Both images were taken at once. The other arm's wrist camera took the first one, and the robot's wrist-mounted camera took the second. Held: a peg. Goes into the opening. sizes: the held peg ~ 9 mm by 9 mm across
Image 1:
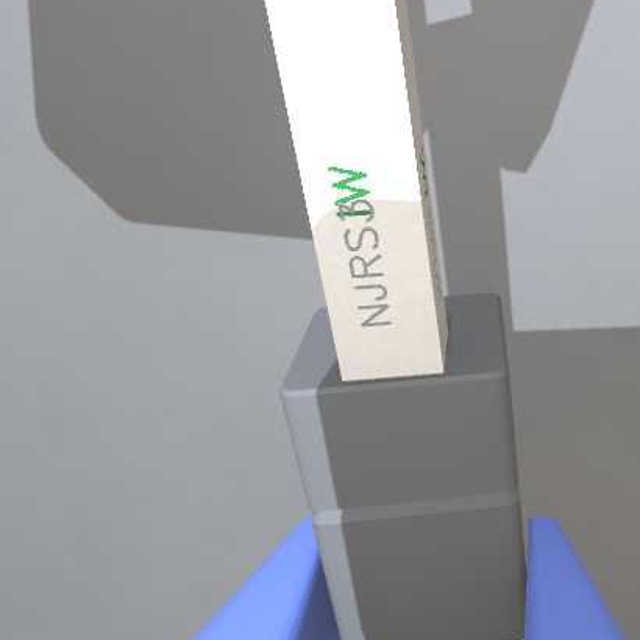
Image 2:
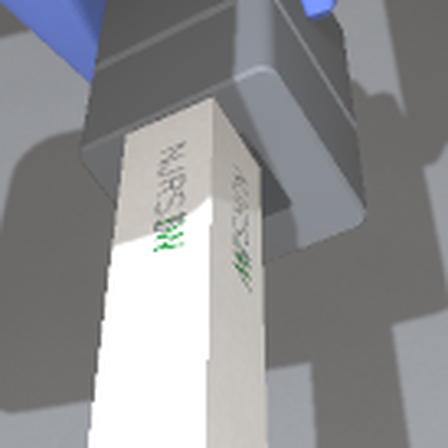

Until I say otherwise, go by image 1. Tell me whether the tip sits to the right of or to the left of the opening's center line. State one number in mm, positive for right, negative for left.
-0.7
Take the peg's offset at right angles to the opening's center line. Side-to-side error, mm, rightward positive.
-0.7 mm
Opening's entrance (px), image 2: [223, 188]
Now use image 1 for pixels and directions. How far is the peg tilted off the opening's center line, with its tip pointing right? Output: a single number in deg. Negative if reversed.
0.0
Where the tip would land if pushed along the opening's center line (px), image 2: [193, 148]
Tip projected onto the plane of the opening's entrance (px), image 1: [399, 359]
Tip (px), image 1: [398, 357]
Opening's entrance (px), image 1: [402, 335]
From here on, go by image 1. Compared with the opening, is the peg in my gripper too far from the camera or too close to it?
It's too close to the camera.
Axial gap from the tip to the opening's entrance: 0.2 mm
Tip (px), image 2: [193, 149]
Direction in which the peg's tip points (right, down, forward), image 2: [0.10, -0.59, 0.80]
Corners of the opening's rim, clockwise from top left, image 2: [151, 172], [244, 131], [294, 205], [203, 242]
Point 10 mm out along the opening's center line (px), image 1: [387, 239]
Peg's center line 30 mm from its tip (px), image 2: [181, 401]
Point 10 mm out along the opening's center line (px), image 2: [221, 260]
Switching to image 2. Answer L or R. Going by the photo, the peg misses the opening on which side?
L
